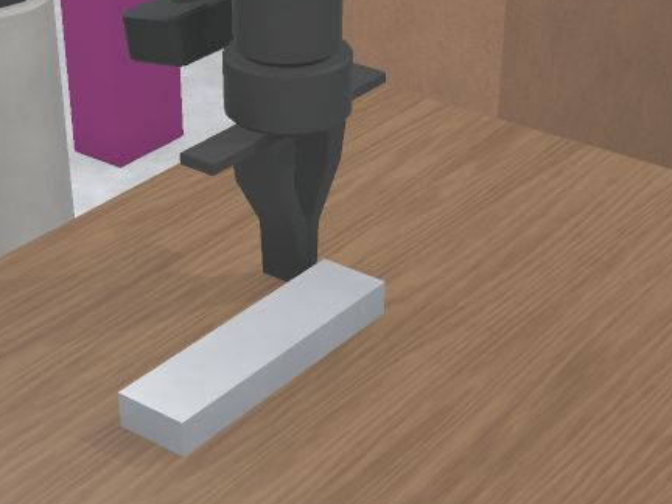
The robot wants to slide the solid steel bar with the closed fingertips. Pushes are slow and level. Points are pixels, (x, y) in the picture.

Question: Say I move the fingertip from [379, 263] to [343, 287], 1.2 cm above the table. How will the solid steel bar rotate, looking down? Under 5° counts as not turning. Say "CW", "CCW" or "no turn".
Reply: no turn
